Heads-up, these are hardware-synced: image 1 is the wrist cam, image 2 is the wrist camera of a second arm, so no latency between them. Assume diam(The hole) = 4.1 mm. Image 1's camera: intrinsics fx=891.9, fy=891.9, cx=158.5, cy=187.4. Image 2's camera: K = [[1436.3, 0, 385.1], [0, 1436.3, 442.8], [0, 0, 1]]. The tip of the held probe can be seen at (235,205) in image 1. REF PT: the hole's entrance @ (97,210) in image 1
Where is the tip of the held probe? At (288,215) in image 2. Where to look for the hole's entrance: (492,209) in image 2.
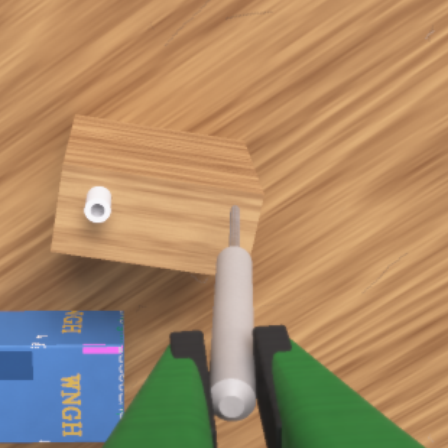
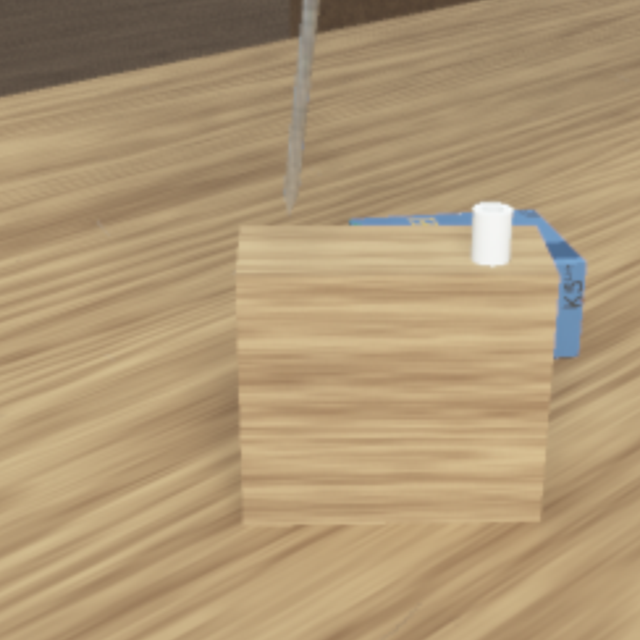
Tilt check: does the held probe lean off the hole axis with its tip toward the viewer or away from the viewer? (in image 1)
away
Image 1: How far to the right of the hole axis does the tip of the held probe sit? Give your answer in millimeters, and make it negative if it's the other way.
37.9
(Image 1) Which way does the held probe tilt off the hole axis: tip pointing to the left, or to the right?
right
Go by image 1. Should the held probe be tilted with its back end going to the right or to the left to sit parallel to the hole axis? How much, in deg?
6° right
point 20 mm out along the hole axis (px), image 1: (94,239)
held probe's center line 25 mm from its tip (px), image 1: (234,238)
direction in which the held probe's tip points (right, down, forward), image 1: [0.09, -0.31, 0.95]
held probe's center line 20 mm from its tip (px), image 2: (300,102)
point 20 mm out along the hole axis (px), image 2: (499,99)
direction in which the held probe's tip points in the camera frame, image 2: [-0.13, 0.87, 0.47]
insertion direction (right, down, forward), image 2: [-0.02, 0.89, 0.46]
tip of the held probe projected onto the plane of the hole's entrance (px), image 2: (288,224)
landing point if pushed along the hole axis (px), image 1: (234,203)
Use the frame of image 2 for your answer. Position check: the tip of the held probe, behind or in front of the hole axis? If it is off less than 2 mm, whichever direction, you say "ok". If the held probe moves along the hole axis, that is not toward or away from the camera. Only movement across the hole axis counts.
in front
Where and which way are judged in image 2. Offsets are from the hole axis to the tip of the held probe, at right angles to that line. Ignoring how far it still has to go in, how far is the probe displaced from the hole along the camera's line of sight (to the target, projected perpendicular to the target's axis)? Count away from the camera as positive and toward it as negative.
-10.8 mm
